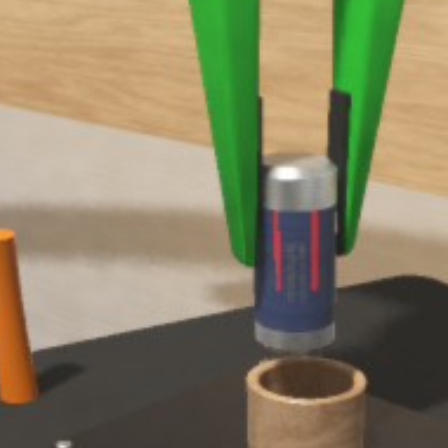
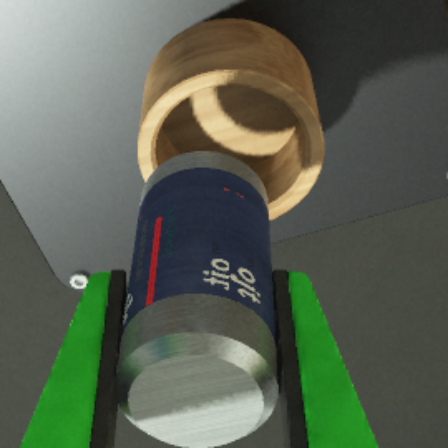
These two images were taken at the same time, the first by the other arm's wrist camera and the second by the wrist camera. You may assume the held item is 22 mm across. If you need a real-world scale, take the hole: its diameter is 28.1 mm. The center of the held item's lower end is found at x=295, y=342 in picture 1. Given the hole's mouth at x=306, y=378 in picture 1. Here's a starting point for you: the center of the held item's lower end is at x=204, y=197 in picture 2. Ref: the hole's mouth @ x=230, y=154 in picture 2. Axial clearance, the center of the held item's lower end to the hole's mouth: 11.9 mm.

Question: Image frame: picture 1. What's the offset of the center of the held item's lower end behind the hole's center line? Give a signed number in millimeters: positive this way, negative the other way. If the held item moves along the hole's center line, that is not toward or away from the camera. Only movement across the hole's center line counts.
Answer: -3.7
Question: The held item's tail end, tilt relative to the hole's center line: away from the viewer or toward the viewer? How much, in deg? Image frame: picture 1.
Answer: 1.0 degrees toward
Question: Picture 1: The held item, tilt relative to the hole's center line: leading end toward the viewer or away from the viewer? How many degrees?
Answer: 1.0 degrees away
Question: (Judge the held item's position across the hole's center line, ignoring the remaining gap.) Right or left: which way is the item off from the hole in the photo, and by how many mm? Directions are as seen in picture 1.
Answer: Left, 3.4 mm
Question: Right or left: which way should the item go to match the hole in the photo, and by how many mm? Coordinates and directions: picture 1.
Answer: Right, 3.4 mm
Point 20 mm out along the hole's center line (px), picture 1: x=307, y=309
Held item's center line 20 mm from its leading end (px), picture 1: x=294, y=269
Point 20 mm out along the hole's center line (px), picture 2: x=233, y=218
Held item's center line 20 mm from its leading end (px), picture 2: x=201, y=271
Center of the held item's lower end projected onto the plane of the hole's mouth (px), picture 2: x=204, y=161
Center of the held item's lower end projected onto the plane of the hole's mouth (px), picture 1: x=294, y=383
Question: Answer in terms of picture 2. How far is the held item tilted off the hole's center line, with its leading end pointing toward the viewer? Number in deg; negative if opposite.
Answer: 0.4
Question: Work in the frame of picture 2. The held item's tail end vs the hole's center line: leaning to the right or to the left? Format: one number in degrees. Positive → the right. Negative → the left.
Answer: -1.3
